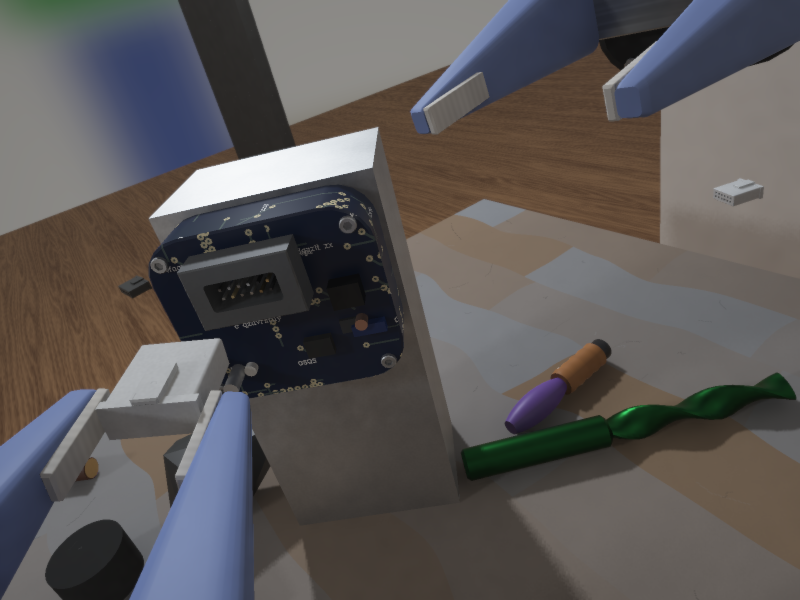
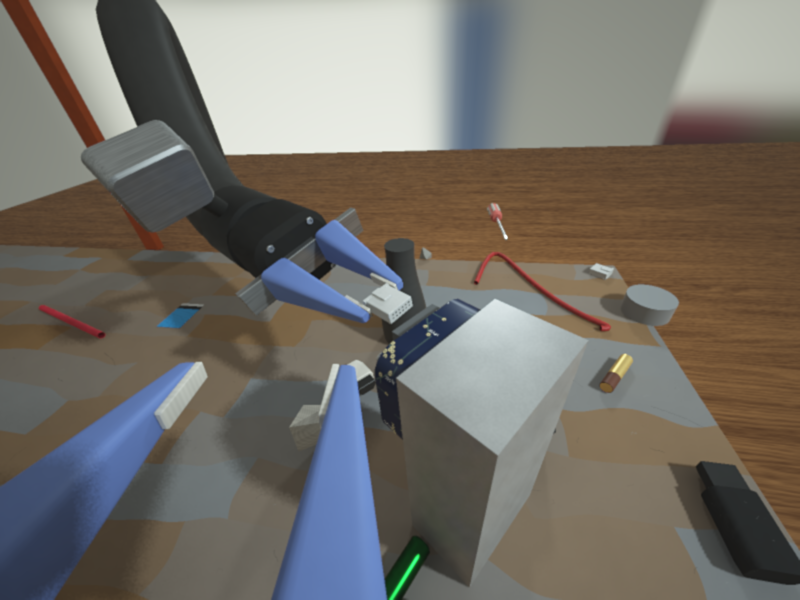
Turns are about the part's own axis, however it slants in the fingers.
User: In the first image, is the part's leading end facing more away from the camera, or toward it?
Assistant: Away
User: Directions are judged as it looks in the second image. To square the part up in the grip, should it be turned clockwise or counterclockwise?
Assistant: Counterclockwise
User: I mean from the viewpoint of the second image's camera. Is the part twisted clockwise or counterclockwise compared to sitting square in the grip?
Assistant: Clockwise
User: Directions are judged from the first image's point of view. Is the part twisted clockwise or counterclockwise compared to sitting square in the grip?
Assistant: Counterclockwise
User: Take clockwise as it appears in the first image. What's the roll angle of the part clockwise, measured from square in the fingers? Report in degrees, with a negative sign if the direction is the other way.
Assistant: -7
